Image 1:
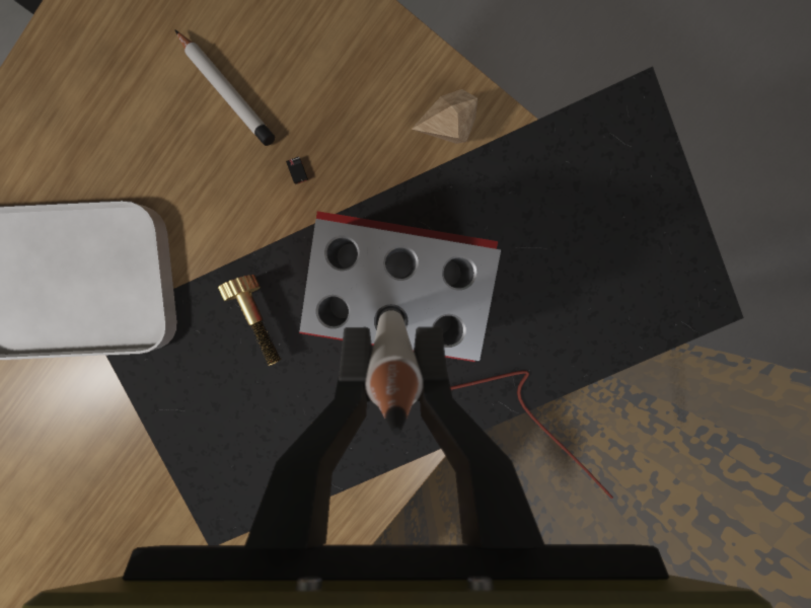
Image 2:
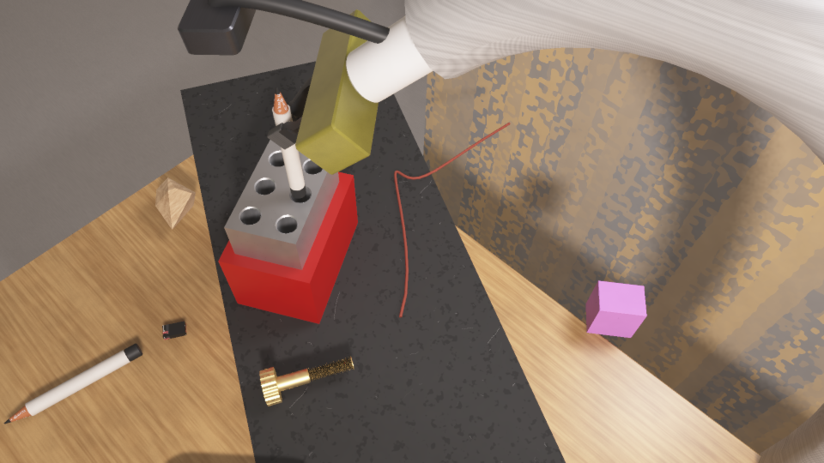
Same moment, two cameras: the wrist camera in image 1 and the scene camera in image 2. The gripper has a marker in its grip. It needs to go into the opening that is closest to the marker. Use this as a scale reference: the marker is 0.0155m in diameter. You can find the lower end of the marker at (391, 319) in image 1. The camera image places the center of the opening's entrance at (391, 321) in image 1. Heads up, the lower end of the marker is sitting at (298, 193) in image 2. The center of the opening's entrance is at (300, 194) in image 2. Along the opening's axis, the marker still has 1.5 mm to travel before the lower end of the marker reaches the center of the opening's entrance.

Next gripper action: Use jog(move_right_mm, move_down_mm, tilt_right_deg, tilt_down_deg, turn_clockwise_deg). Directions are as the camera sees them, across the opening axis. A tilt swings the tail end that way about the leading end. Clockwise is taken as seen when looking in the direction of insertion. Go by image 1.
jog(0.0, 1.5, 0, 0, 0)
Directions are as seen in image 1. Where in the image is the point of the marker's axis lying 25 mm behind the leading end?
(391, 325)
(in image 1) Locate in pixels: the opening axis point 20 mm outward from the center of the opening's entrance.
(391, 326)
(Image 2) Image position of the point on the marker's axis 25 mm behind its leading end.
(295, 178)
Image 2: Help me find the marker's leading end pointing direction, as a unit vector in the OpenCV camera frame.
[-0.02, 0.57, 0.82]
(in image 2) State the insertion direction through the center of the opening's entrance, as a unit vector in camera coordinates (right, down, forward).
[-0.02, 0.56, 0.83]
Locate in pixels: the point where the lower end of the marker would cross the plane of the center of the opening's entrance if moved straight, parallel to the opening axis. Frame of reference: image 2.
(299, 194)
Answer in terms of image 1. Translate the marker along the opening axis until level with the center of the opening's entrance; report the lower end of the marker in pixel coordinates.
(391, 319)
